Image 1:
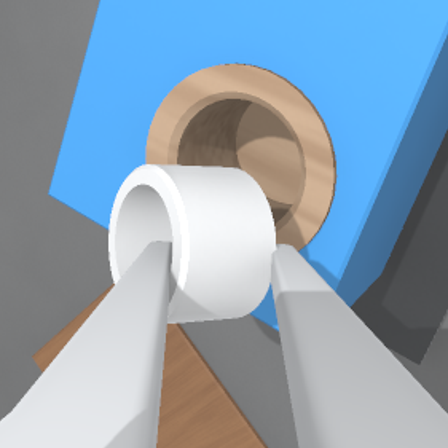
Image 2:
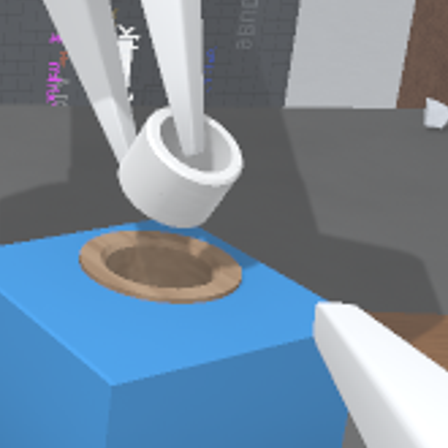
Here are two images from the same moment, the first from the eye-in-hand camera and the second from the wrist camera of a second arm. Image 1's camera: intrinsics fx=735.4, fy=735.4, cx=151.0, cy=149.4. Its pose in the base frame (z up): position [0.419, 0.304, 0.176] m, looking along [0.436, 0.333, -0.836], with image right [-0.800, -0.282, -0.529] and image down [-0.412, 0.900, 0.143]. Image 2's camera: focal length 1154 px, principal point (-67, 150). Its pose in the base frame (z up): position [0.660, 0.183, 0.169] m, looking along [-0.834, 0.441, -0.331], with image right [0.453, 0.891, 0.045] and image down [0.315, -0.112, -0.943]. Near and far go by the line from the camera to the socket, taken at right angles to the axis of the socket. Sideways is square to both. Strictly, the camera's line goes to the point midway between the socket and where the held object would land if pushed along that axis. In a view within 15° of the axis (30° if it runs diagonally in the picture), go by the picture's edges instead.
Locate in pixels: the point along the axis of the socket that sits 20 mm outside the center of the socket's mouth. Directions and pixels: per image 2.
(169, 183)
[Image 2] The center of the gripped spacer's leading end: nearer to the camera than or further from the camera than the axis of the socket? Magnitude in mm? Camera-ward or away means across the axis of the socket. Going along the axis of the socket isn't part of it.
further, 11.3 mm
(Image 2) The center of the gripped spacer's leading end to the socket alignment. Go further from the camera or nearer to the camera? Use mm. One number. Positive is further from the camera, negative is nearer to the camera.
-11.3
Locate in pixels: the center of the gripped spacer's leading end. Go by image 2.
(165, 188)
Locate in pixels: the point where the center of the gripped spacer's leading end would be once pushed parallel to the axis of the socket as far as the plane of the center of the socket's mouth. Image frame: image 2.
(158, 243)
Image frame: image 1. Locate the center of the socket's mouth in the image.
(232, 167)
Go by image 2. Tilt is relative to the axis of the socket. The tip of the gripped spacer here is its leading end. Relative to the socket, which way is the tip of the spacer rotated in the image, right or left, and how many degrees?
Left, 21 degrees
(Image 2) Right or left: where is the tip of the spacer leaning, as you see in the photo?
left
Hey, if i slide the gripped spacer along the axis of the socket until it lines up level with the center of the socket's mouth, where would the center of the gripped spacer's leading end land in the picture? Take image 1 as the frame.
(263, 221)
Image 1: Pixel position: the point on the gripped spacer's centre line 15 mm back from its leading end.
(149, 243)
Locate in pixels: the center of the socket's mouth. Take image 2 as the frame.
(159, 262)
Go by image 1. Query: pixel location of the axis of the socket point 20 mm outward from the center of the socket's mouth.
(178, 188)
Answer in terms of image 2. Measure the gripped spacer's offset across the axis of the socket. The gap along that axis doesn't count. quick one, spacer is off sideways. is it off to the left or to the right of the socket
to the left
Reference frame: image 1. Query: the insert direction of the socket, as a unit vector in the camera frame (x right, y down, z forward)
[0.53, -0.14, 0.84]
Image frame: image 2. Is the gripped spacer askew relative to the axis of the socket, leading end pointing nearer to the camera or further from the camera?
further
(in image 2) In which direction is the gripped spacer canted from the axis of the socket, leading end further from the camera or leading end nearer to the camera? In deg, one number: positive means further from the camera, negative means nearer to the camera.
22
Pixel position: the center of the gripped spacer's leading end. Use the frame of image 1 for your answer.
(228, 241)
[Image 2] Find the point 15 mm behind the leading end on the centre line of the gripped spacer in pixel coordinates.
(193, 146)
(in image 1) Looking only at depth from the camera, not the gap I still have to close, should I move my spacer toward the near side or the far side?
Toward the far side.
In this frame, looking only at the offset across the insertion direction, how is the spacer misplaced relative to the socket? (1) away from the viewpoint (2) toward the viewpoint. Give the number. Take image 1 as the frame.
2
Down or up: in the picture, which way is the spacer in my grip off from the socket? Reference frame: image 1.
down
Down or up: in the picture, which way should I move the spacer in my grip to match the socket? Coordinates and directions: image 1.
up
